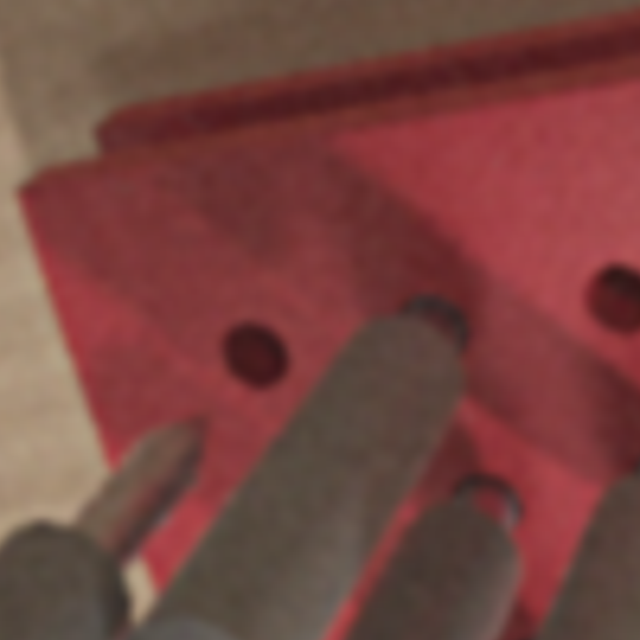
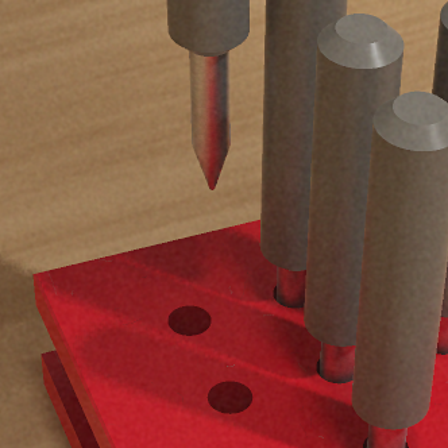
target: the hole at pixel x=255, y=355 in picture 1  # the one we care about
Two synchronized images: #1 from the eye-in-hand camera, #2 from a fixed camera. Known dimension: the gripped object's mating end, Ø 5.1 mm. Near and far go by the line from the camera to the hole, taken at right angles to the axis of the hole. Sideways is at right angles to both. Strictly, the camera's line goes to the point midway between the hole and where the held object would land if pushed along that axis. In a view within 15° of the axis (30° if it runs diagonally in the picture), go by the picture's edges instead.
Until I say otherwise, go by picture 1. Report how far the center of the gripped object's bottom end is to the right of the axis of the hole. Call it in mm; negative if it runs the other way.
0.1
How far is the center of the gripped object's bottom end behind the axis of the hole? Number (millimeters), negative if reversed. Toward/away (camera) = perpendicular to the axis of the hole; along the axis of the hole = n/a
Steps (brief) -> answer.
Picture 1: tip at (206, 417), hole at (255, 355)
Picture 2: tip at (212, 188), hole at (189, 320)
Let g be the gap along the axis, d the offset away from picture 1's camera, and s the offset to the right in picture 1
s ≈ 0.1 mm
In picture 1 it looks 5.8 mm out along the axis: 0.53 g + 0.85 d = 5.8
In picture 2 it looks 17.7 mm out along the axis: 0.72 g - 0.58 d - 0.39 s = 17.7
Solving: g = 20.1 mm, d = -5.7 mm
So: -5.7
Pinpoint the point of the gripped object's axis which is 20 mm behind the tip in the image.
(97, 548)
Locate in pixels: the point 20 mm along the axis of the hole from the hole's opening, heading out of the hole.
(166, 465)
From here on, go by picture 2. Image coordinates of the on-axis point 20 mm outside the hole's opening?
(187, 211)
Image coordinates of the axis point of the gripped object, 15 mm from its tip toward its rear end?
(210, 97)
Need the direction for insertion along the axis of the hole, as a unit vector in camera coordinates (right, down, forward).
[-0.06, 0.70, 0.71]
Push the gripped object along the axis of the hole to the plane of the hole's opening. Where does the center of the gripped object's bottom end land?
(212, 297)
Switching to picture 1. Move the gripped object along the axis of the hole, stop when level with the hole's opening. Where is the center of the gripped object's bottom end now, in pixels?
(294, 309)
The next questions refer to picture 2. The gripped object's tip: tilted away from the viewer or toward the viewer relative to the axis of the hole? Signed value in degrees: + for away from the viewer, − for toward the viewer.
0
